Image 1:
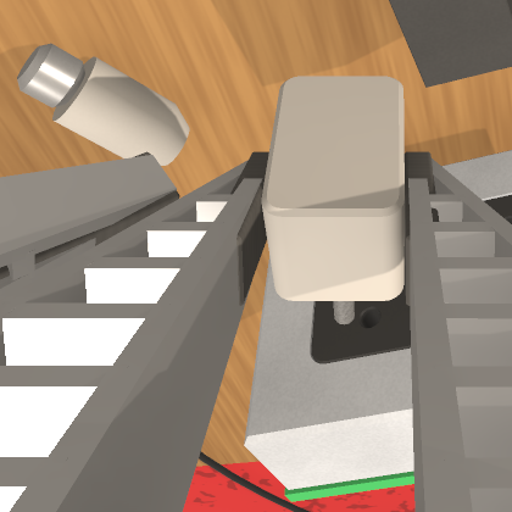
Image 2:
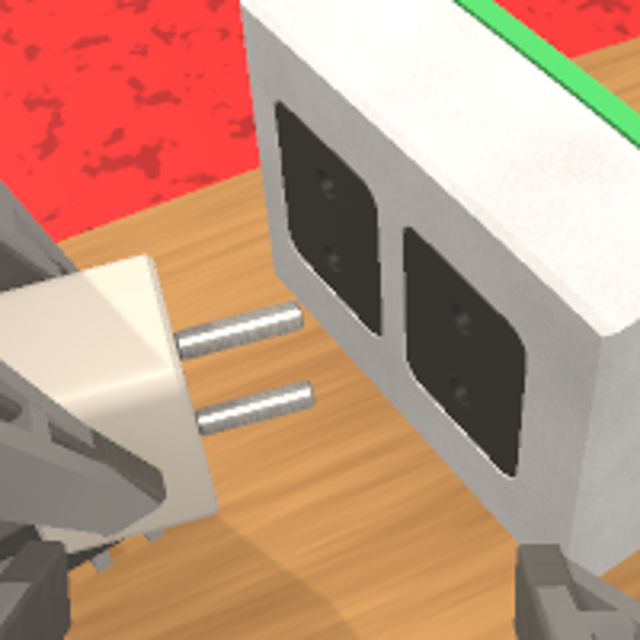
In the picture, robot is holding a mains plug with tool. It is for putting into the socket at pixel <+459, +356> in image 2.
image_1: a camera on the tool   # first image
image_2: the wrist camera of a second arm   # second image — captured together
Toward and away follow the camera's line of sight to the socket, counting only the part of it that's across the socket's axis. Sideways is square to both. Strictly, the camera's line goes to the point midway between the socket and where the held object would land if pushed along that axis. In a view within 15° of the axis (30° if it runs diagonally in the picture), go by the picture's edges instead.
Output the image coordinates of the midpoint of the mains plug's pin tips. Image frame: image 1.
(346, 279)

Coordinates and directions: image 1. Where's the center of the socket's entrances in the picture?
(370, 284)

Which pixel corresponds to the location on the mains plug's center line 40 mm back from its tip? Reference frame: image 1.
(338, 156)

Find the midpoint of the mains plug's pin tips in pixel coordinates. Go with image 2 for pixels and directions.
(307, 354)

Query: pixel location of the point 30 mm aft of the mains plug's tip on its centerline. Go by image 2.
(111, 406)

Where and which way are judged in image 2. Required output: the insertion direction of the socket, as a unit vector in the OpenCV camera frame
[0.82, -0.47, 0.33]

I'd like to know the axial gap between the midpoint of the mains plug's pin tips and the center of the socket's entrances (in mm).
26 mm

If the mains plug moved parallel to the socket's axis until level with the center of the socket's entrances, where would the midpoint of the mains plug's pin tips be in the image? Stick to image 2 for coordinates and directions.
(445, 276)

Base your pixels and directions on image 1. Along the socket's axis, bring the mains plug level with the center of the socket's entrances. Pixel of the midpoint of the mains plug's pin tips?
(384, 338)

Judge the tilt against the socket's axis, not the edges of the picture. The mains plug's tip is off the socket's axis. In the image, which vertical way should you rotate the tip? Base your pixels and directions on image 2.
Up

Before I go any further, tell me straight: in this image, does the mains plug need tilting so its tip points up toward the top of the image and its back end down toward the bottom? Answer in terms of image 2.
Yes

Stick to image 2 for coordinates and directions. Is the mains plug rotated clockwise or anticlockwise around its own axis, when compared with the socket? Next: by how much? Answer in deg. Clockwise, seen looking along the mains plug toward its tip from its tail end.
0°

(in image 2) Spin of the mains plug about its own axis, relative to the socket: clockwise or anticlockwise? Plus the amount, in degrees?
0°

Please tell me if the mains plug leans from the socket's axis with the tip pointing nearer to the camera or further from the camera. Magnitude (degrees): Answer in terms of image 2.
Nearer, 12°

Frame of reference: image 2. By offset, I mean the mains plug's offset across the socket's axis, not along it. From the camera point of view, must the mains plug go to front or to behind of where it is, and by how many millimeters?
To behind, 11 mm

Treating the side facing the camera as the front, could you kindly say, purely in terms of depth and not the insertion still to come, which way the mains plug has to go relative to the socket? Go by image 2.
Toward the back

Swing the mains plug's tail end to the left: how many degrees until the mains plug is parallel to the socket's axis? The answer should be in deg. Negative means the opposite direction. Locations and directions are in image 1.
17

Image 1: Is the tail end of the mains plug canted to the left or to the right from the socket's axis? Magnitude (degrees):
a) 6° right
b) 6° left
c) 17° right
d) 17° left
c
